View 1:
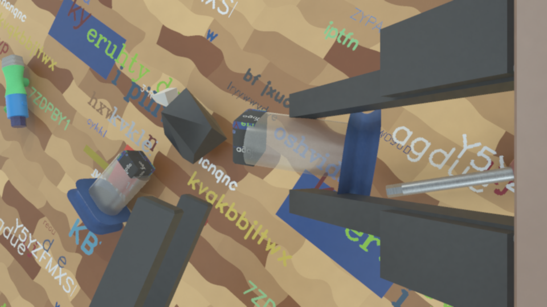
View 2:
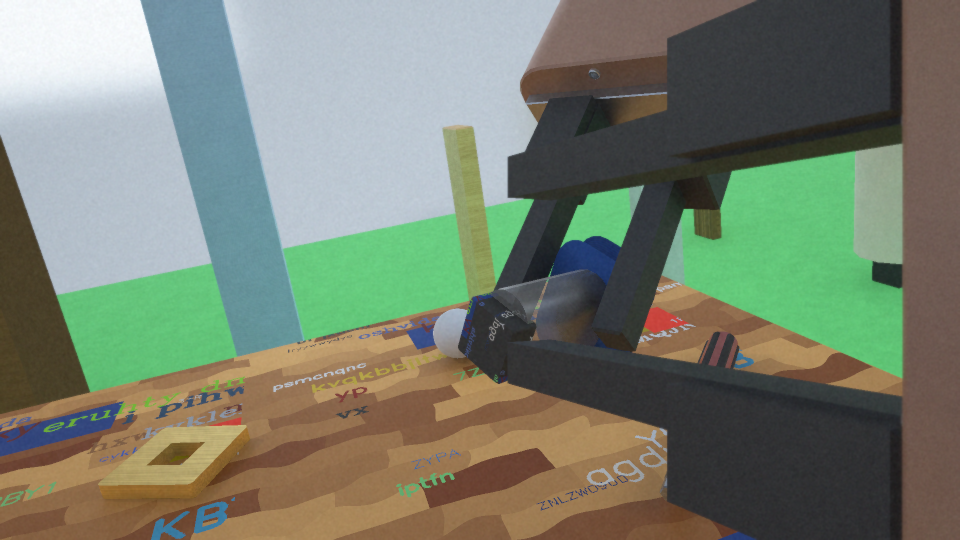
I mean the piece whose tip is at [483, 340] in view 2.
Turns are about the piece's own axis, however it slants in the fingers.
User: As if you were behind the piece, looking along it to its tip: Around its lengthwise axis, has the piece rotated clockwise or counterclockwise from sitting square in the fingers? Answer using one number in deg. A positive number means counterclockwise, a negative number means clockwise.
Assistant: 23
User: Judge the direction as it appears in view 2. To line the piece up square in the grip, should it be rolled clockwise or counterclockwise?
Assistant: counterclockwise
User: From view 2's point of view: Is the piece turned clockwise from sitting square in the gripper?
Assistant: yes
